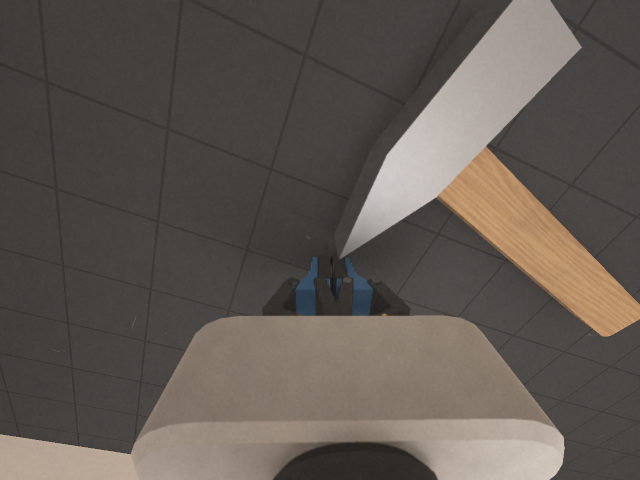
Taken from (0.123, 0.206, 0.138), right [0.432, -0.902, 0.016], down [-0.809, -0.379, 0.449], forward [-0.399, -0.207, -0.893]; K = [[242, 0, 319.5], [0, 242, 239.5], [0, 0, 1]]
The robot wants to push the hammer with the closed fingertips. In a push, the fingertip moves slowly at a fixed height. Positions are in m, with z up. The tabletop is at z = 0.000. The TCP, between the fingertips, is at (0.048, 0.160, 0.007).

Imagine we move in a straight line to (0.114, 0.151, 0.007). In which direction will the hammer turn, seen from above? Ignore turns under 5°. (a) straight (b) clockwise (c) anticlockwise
b

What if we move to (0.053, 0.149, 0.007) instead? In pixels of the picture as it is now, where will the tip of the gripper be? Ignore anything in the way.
(350, 268)

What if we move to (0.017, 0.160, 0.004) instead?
(310, 300)

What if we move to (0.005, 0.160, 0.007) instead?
(303, 314)
